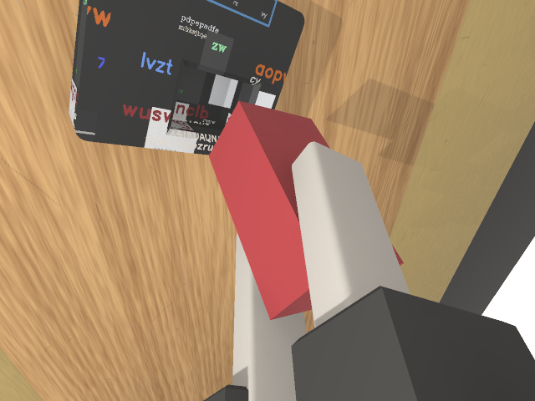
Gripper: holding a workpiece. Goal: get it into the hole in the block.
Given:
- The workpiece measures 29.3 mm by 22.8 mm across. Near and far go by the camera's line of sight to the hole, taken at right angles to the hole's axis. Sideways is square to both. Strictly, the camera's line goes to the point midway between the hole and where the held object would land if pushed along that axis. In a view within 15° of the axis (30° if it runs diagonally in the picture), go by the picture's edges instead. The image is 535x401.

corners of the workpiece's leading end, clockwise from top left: [238, 100], [311, 118], [277, 164], [208, 155]
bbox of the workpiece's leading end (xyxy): [208, 100, 311, 164]
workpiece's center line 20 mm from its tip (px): [283, 182]
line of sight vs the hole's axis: 30 degrees
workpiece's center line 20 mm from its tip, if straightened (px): [295, 162]
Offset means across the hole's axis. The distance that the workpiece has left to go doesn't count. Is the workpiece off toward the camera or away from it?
away
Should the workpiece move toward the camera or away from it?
toward
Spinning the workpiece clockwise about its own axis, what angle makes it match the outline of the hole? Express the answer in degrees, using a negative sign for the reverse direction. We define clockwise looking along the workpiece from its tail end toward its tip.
0
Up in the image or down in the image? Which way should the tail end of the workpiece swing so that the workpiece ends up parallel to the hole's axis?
up
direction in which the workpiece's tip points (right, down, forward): [-0.36, -0.79, 0.50]
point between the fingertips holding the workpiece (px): [292, 199]
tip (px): [260, 136]
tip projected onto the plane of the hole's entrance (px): [223, 109]
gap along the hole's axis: 28.7 mm
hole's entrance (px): [215, 107]
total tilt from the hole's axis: 21 degrees
